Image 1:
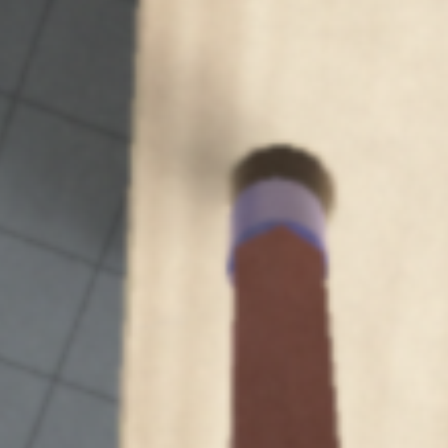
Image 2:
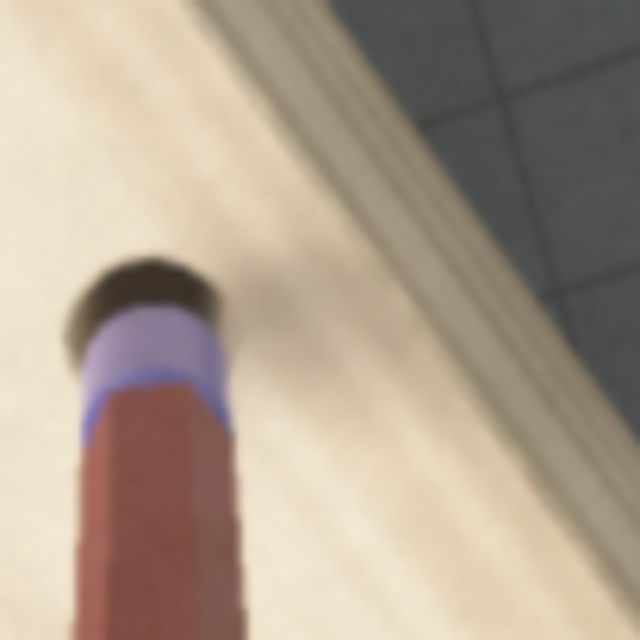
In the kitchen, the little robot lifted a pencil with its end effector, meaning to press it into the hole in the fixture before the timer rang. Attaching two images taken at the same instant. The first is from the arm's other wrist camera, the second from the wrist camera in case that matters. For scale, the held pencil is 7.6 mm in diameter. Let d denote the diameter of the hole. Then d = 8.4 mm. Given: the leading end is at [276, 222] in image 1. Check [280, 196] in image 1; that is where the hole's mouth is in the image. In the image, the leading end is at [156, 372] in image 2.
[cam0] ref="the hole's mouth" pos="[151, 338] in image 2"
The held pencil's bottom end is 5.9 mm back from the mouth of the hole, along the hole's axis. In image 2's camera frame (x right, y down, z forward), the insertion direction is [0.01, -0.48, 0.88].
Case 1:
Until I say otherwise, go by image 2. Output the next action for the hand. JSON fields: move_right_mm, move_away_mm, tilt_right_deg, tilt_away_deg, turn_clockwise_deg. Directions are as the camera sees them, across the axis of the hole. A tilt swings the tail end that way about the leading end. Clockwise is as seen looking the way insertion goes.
{"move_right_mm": -0.2, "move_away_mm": 0.2, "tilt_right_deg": 0, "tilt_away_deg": 0, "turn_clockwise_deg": 0}
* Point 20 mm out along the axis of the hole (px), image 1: [281, 288]
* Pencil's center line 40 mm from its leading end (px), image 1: [283, 443]
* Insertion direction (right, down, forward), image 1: [0.01, -0.48, 0.88]
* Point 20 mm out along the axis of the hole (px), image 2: [155, 478]
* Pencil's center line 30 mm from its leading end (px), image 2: [159, 610]
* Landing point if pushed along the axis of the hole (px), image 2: [154, 334]
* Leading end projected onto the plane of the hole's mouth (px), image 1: [276, 197]
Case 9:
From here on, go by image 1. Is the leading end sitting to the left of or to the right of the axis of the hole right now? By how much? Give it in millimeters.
0 mm
